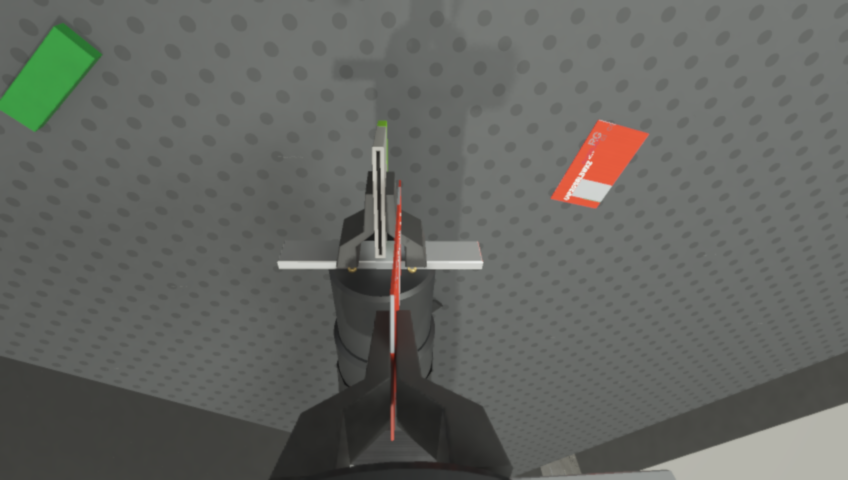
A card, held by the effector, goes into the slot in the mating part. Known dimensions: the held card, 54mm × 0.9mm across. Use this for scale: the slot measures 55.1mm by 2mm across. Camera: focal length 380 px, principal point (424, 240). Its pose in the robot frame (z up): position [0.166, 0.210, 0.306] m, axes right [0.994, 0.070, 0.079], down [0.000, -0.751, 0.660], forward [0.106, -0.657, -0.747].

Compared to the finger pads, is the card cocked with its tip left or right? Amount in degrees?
2° right

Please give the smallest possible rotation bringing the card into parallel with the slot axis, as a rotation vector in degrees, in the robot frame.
[3, 1, 0]

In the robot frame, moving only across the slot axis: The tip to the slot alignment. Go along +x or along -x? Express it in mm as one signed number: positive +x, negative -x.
-10

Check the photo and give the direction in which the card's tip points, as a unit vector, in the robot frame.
[0.06, -0.24, -0.97]

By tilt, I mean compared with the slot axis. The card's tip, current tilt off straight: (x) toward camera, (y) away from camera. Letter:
y

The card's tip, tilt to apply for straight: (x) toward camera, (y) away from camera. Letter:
x

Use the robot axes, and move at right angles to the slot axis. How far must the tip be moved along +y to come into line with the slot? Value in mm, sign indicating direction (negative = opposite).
10

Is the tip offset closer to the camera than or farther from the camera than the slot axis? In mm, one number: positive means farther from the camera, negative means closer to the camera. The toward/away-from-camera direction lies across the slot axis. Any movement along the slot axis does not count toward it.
10

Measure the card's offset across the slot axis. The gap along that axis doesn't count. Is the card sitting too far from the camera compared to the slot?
Yes

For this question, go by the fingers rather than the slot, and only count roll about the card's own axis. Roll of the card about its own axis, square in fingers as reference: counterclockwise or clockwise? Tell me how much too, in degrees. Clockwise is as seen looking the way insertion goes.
0°

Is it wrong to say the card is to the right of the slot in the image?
No

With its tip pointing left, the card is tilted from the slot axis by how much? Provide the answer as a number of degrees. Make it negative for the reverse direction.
-1

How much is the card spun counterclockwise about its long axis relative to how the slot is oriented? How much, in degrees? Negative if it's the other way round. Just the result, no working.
0

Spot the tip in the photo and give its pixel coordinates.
(399, 234)

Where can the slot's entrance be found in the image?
(379, 207)

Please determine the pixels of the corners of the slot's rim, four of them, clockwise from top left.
(375, 151), (380, 151), (382, 255), (378, 255)

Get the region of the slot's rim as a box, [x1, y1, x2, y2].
[375, 151, 382, 255]

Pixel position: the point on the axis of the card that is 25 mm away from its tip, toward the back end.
(398, 261)

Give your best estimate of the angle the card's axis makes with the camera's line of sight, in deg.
27

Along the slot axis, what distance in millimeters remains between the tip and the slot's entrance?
8 mm

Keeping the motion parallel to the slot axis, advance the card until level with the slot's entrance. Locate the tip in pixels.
(399, 226)
